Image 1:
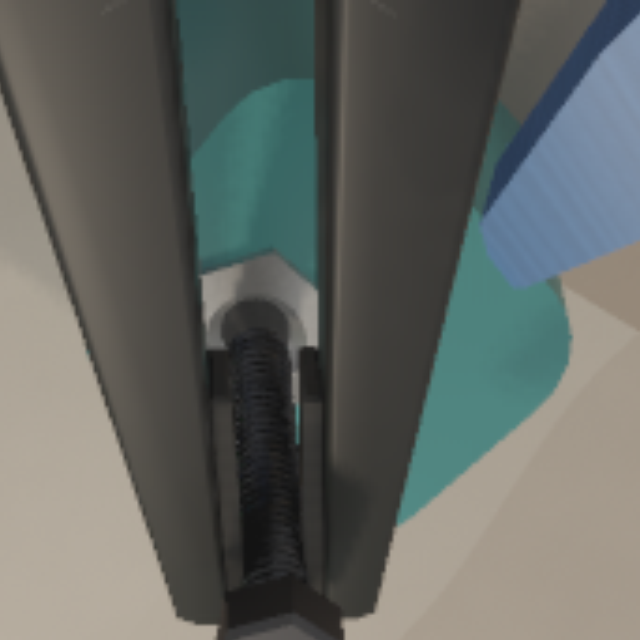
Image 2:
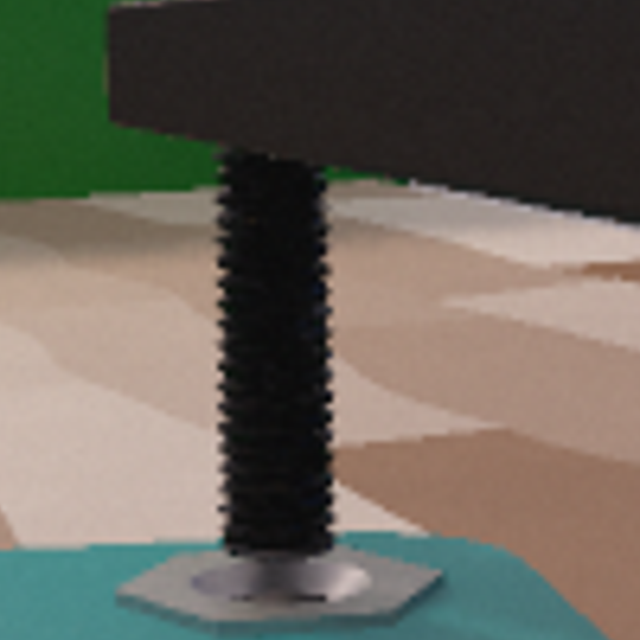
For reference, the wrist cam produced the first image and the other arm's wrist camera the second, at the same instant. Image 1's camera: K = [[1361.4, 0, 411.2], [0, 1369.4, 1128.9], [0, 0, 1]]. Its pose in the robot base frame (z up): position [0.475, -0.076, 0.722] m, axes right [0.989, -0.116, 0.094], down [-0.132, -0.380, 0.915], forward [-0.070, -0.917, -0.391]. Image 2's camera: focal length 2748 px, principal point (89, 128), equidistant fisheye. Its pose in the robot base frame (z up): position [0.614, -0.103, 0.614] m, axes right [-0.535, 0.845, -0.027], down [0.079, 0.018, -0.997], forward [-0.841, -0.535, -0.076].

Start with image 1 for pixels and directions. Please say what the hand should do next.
It's lined up and straight, so push it straight in.
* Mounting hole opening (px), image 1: (256, 342)
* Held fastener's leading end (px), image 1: (258, 356)
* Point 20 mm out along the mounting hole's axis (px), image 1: (265, 463)
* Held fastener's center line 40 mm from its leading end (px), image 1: (276, 614)
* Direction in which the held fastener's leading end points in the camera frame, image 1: [-0.09, -0.92, 0.39]
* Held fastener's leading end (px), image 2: (278, 548)
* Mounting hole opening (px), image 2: (280, 581)
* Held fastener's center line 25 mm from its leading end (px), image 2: (271, 173)
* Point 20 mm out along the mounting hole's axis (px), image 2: (275, 284)
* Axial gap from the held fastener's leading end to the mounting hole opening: 2.3 mm
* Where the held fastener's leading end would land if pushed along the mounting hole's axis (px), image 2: (278, 581)
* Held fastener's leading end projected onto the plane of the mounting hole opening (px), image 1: (257, 343)
